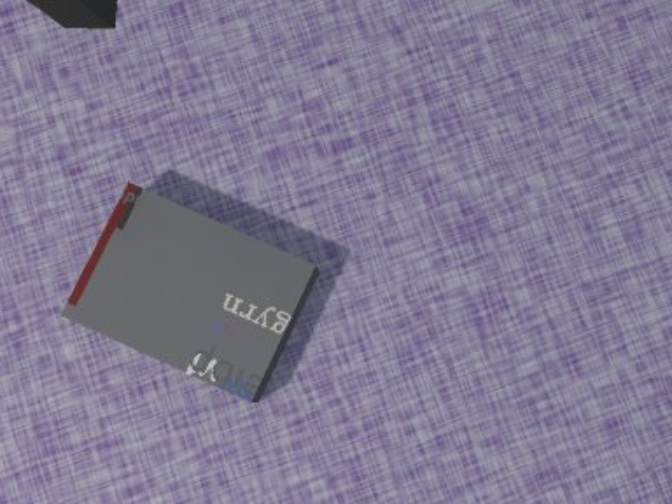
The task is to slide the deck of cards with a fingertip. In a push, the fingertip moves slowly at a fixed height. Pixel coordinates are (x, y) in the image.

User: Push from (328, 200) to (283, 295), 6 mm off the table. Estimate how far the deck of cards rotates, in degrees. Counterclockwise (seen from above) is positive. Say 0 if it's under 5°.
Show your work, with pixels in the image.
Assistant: In the image, it goes mostly down.
The center of mass is at (193, 292).
The push's line passes right of the center of mass.
Pushing down, right of the center of mass, turns it clockwise.
Answer: -27
